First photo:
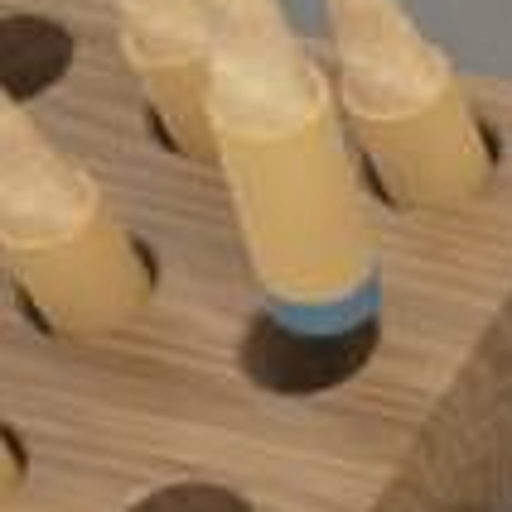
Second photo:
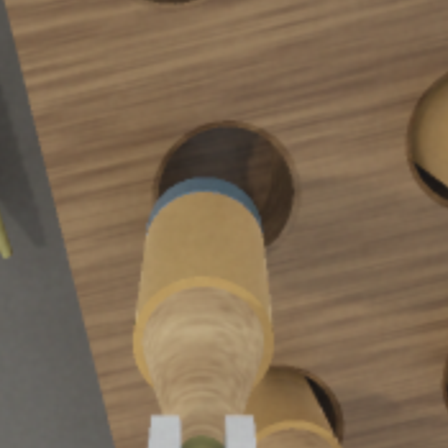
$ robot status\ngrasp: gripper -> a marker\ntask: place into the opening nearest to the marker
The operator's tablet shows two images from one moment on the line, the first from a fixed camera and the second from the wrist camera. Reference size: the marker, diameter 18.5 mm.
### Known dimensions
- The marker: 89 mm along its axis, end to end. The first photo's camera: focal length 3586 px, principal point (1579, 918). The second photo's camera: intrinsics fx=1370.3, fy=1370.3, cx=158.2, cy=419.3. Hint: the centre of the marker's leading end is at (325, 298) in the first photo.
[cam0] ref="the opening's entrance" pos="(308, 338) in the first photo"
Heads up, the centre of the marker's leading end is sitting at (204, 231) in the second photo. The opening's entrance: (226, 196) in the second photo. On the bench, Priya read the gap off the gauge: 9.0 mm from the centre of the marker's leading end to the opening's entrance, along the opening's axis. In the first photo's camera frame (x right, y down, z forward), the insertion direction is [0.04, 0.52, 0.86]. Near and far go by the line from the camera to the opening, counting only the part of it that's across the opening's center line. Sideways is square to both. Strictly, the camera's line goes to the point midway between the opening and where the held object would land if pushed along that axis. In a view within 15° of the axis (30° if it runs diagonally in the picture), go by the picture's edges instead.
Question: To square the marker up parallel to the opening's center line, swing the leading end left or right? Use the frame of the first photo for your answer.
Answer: right

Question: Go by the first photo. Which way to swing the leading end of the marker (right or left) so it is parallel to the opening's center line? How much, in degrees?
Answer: 8° right
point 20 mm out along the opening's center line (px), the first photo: (266, 259)
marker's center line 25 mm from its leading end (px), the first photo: (294, 191)
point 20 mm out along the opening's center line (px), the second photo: (241, 222)
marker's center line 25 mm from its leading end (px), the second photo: (203, 286)
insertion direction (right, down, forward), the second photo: [-0.07, -0.35, 0.94]
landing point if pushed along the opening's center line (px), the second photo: (199, 219)
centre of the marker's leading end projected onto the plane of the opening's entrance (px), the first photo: (344, 333)

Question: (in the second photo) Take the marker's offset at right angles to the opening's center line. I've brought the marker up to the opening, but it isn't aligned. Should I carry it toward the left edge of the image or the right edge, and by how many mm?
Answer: The right edge, 4.6 mm

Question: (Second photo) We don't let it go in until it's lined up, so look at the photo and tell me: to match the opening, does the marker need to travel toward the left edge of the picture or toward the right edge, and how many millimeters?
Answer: Toward the right edge, 4.6 mm
